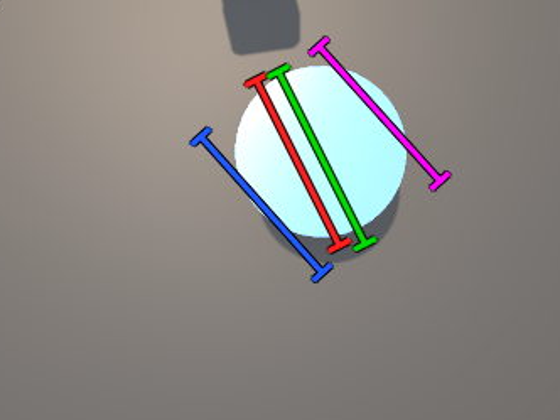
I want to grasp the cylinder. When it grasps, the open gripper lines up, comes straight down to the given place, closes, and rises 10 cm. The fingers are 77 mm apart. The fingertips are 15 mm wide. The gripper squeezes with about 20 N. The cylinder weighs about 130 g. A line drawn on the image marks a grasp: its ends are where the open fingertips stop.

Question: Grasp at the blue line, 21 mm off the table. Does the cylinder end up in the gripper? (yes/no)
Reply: no
